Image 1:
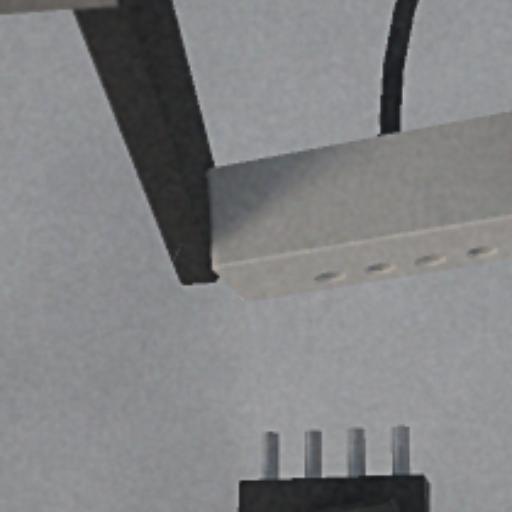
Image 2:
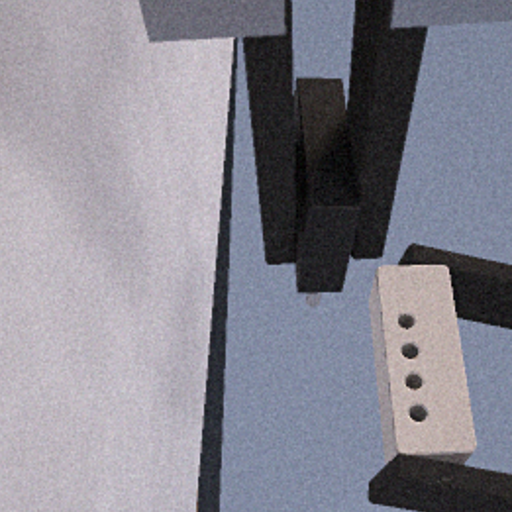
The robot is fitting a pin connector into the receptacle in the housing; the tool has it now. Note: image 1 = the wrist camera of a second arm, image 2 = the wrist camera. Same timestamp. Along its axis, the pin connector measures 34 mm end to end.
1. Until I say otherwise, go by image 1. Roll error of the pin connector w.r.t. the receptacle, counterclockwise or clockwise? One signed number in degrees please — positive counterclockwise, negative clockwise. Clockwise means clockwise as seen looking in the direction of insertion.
0.8
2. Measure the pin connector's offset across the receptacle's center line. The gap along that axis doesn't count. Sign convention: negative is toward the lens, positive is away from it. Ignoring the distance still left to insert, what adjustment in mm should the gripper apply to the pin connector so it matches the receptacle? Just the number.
-26
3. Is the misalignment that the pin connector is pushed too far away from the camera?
Yes
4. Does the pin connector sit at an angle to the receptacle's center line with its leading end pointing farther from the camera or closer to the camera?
farther
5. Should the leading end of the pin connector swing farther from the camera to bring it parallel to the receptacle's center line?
no
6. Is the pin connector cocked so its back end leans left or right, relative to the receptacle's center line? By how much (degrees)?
5.5° left
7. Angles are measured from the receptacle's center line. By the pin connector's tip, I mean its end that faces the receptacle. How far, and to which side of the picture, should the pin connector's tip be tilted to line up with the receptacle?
5.5° to the left
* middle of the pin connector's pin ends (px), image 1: (334, 430)
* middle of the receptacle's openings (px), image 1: (405, 265)
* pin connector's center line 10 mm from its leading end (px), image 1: (334, 485)
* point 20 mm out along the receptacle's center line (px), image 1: (420, 388)
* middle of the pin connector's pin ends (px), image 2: (308, 256)
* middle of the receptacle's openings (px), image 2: (411, 365)
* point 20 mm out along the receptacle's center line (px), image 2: (427, 326)
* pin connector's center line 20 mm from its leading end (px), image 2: (318, 193)
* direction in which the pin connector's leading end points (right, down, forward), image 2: [-0.08, 0.50, 0.86]
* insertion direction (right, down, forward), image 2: [-0.02, 0.42, 0.91]
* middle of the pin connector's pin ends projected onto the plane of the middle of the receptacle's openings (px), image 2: (305, 301)
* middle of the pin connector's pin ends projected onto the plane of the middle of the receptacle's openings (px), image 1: (323, 322)
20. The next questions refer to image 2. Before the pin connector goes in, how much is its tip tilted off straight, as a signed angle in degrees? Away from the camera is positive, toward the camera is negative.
-5.9°
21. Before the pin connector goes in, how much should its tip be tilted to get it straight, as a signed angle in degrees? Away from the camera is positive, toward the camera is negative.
+5.9°
